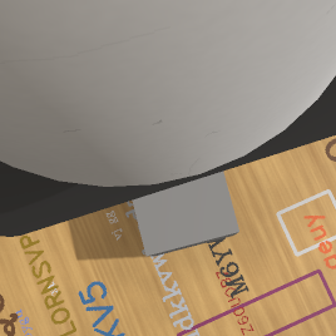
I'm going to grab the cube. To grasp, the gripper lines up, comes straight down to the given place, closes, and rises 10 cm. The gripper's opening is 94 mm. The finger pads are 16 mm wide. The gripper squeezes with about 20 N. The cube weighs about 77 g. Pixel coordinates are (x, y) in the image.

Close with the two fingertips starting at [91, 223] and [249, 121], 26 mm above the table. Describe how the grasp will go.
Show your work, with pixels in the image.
Way in: clear.
The fingers overlap it by 18 mm from their tips.
Width at the pads: 48 mm
Once gripped, the pads press on it about 10° from head-on.
Weight: about 77 g
Center of mass: [182, 202], 17 mm horizontally from the middle of where it's gripped
The pads can hold that.
Answer: It's held firmly, and lifts cleanly.
